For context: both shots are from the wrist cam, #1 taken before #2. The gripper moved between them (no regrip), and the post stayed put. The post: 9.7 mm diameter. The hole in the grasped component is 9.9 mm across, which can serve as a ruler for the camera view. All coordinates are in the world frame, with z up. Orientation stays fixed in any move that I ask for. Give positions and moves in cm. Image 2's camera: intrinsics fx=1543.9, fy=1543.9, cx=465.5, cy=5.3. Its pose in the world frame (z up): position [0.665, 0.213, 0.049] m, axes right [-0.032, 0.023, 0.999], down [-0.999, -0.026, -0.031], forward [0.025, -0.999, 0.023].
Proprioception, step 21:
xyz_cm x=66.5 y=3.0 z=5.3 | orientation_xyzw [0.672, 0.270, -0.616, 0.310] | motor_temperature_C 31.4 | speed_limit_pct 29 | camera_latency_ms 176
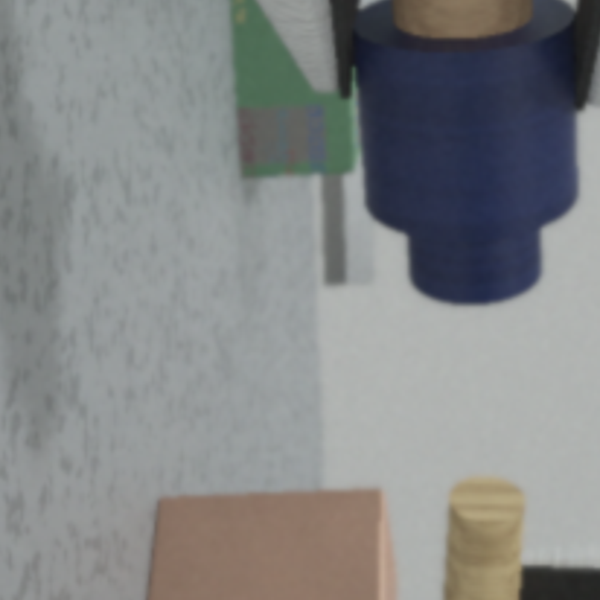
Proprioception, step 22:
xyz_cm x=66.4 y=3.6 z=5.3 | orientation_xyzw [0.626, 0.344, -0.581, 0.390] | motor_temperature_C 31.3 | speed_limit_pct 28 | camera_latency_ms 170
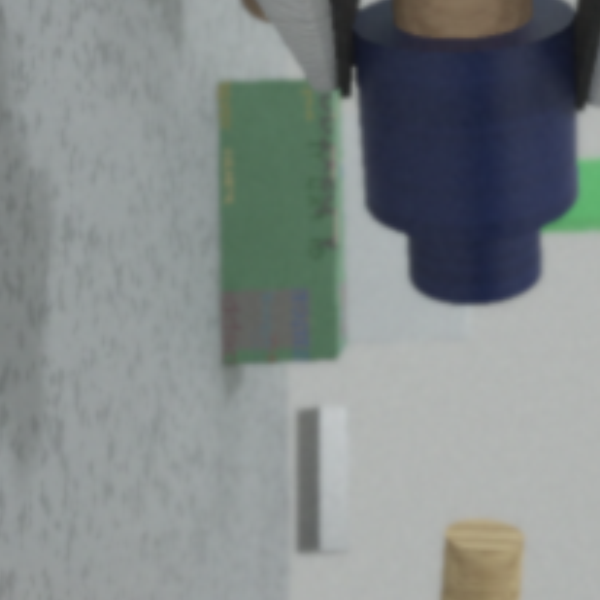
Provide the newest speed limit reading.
28%
